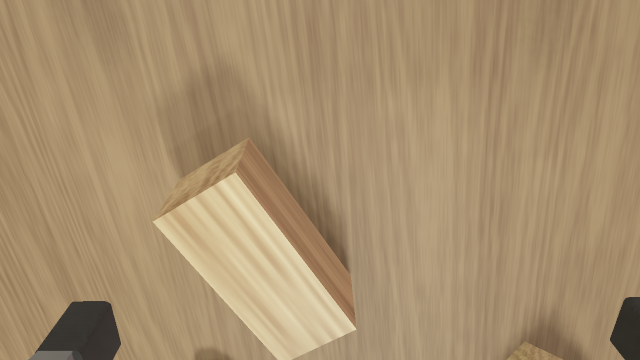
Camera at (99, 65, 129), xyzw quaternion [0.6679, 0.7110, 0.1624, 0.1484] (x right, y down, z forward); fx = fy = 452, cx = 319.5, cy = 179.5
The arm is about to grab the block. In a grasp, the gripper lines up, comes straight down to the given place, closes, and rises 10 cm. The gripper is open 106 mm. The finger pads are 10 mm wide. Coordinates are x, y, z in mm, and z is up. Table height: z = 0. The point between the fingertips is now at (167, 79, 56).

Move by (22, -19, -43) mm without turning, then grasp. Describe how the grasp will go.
It's held firmly, and lifts cleanly.

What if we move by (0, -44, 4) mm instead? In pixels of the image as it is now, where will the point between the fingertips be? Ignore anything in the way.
(151, 324)

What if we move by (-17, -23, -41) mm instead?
(275, 165)
